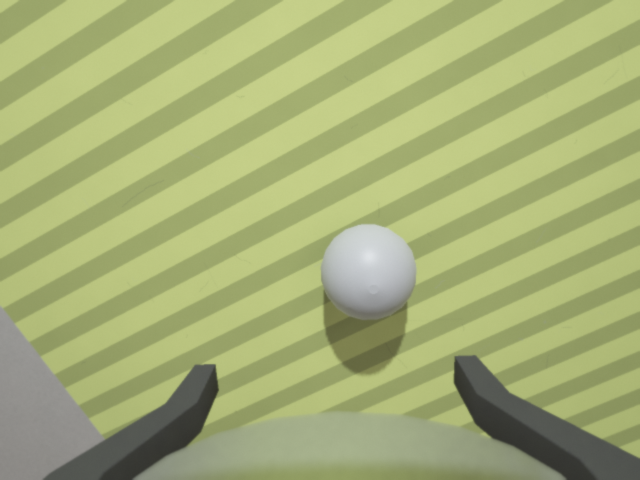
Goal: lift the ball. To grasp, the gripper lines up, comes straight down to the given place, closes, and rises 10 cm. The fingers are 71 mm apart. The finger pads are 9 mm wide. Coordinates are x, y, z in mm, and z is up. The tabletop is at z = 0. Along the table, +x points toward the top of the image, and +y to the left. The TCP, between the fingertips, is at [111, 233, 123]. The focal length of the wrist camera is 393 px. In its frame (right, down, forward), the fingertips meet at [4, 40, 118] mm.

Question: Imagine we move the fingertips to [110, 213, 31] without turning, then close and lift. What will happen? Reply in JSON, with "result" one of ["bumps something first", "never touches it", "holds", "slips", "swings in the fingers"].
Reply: {"result": "holds"}
